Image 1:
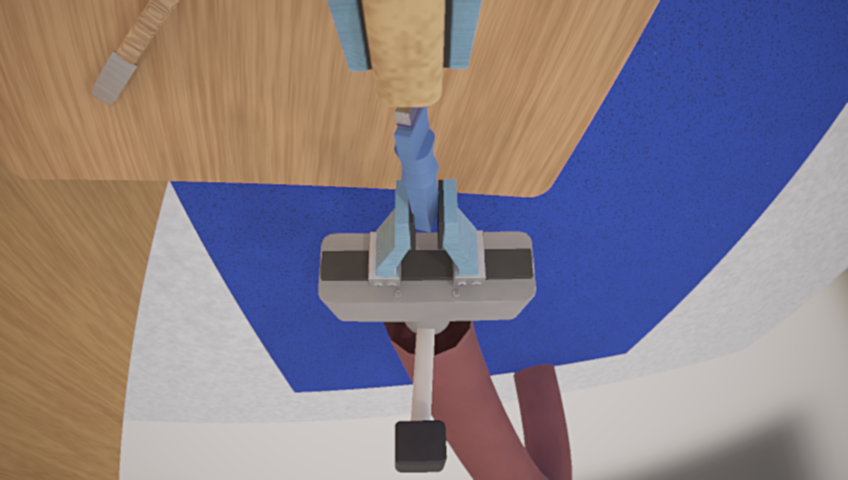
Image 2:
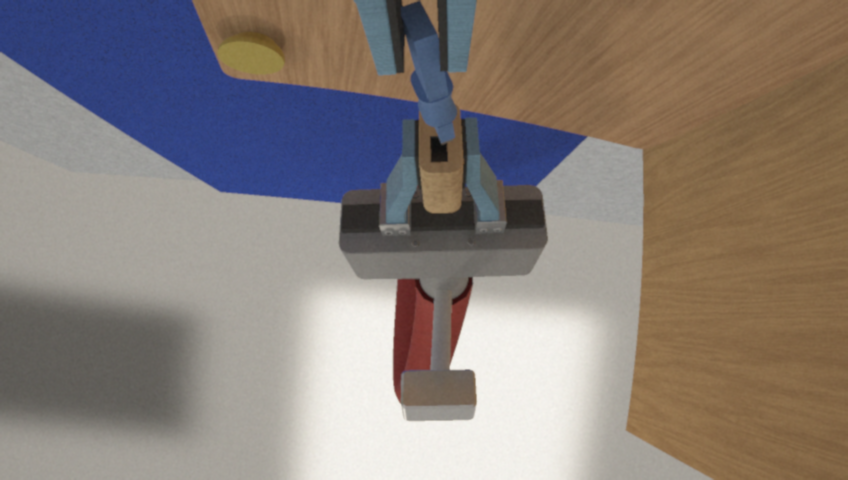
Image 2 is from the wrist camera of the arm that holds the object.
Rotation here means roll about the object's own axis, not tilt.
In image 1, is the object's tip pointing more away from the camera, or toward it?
Toward

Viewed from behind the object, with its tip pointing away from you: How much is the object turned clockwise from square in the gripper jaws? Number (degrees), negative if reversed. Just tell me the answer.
-19

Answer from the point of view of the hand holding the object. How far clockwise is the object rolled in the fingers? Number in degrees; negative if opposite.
-19

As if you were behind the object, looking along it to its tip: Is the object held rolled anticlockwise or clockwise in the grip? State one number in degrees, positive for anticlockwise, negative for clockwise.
19

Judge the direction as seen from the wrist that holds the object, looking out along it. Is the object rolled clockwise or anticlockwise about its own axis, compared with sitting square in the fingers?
Anticlockwise
